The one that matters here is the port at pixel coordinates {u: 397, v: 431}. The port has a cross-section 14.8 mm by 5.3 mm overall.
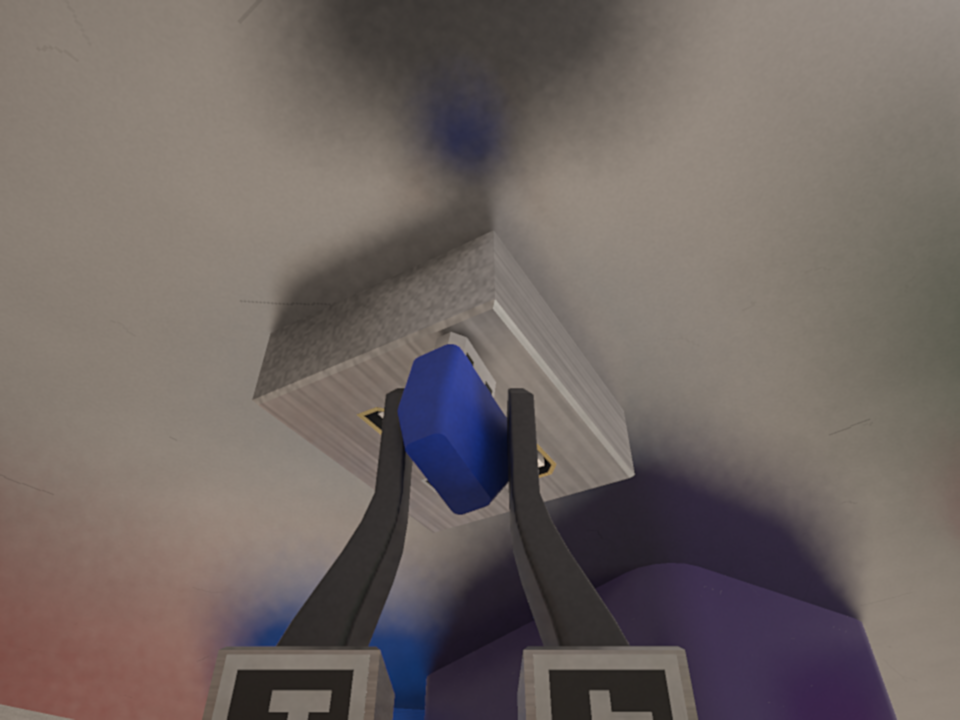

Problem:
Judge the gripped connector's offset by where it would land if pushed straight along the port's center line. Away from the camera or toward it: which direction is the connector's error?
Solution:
Toward the camera.
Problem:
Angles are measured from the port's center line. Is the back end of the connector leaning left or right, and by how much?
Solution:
Left, 6.6°
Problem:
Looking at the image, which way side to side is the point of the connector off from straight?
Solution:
Right
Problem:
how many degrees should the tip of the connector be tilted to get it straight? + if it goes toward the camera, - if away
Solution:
+16.2°
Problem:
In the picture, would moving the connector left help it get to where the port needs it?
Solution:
Yes
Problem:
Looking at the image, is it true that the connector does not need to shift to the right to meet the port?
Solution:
Yes
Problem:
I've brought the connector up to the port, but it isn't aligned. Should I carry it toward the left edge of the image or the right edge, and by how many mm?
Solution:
The left edge, 12.2 mm
